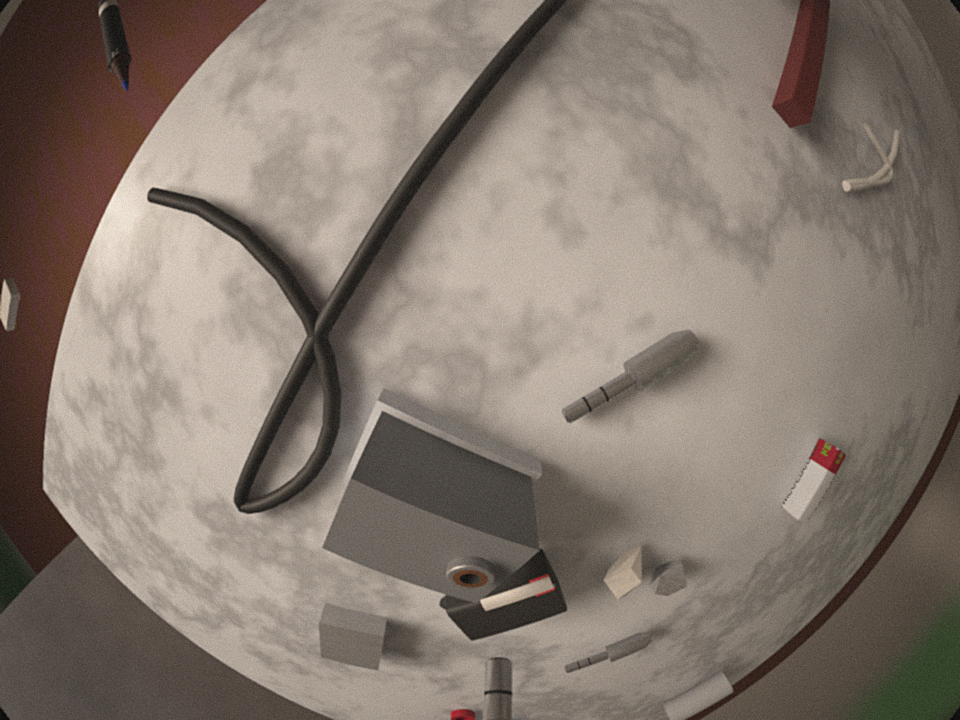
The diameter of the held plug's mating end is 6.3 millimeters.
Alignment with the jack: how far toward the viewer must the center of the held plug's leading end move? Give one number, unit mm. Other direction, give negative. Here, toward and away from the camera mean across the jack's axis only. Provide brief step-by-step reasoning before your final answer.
Tip at [499, 659], jack at [470, 579]
Gap along the axis ≈ 33.1 mm
Pushed straight in, it lands at [499, 556]
Its miss has a component of 23.7 px toward the viewer
Scale that way ≈ 1.69 px/mm
Offset = 23.7 / 1.69 = 14.0 mm
So: -14.0
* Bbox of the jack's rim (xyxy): [459, 573, 481, 584]
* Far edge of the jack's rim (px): [470, 584]
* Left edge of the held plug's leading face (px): [489, 659]
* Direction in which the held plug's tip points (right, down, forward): [0.05, -0.42, 0.91]
